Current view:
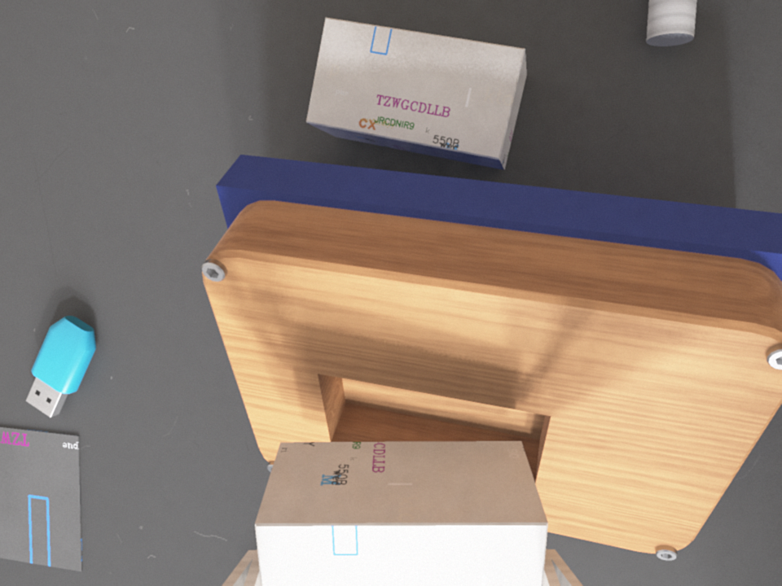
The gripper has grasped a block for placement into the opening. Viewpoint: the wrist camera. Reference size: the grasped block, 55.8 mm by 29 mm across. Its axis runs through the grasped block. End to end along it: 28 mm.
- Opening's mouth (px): (429, 430)
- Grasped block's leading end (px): (401, 492)
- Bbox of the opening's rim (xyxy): [317, 373, 551, 484]
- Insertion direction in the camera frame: [0.25, -0.68, 0.69]
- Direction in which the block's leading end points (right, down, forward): [0.01, -0.34, 0.94]
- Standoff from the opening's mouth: 19 mm
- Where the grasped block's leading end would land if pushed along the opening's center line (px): (418, 427)
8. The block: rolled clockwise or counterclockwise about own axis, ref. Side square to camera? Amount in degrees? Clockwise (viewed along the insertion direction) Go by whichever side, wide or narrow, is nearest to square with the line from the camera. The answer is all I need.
0.0°
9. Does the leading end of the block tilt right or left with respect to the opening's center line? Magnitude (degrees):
Left, 10.0°
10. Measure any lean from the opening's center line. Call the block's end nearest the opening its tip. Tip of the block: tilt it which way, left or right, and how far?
10.0° to the right
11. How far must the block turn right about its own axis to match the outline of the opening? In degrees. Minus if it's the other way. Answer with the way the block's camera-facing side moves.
1.5
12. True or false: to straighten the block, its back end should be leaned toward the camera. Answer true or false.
false
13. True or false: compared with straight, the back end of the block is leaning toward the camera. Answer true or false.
true
